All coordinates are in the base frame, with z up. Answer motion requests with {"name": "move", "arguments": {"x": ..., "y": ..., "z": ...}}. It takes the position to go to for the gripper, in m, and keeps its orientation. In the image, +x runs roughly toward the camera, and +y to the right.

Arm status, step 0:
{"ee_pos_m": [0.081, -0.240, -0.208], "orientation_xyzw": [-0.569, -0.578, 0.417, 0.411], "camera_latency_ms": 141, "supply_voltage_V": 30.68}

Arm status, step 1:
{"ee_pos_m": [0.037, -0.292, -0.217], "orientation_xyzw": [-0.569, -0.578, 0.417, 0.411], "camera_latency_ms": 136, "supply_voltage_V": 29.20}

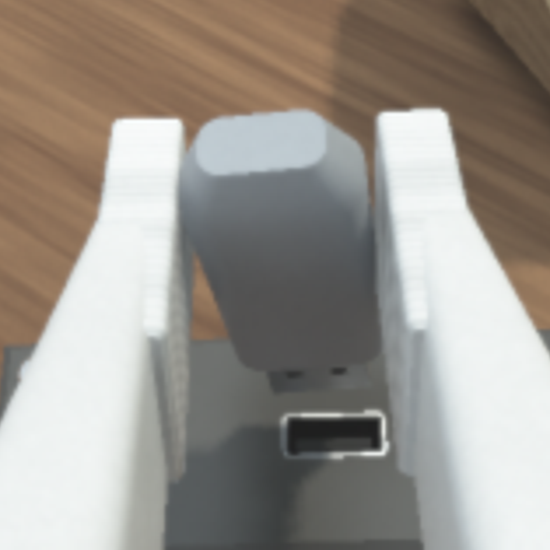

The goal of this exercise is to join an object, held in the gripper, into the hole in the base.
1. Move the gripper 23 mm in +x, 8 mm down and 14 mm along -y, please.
{"name": "move", "arguments": {"x": 0.060, "y": -0.306, "z": -0.225}}
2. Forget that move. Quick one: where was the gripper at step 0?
[0.081, -0.240, -0.208]
